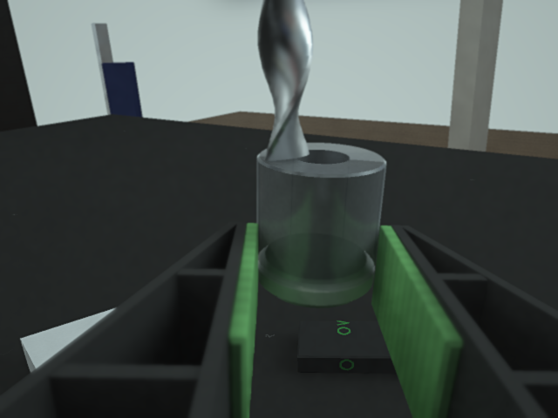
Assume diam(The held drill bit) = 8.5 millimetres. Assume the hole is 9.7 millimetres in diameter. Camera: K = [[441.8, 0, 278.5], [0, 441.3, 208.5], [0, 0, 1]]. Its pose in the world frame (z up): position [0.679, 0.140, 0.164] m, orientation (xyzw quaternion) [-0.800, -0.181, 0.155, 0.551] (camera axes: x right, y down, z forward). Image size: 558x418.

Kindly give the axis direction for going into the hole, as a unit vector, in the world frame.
[-0.07, -0.02, -1.00]

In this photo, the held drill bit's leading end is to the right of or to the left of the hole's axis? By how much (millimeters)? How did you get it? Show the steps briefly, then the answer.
Leading end at [287, 156], hole at [321, 156]
Gap along the axis ≈ 0.3 mm
Pushed straight in, it lands at [287, 158]
Its miss has a component of 33.8 px to the left
Scale that way ≈ 5.97 px/mm
Offset = 33.8 / 5.97 = 5.7 mm
Answer: 5.7 mm left

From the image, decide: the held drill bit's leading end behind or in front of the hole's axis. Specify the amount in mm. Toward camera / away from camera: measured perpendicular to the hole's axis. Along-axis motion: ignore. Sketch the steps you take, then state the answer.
Leading end at [287, 156], hole at [321, 156]
Gap along the axis ≈ 0.3 mm
Pushed straight in, it lands at [287, 158]
Its miss has a component of 2.9 px toward the viewer
Scale that way ≈ 1.5 px/mm
Offset = 2.9 / 1.5 = 1.9 mm
Answer: 1.9 mm in front

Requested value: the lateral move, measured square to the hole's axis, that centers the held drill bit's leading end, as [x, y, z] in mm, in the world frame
[4.4, 4.1, -0.4]

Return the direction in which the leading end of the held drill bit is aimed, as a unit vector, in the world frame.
[-0.02, -0.02, -1.00]

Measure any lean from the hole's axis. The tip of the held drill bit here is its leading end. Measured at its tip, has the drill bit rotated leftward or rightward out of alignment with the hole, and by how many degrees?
Rightward, 3°

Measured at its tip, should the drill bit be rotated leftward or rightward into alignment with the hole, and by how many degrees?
Leftward, 3°

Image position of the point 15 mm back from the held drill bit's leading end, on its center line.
[285, 61]

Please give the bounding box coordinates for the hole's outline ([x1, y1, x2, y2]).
[292, 149, 349, 164]

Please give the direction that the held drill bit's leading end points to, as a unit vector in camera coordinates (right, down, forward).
[0.02, 0.94, 0.34]

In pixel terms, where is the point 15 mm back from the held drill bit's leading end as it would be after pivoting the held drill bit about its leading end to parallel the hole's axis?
[290, 61]
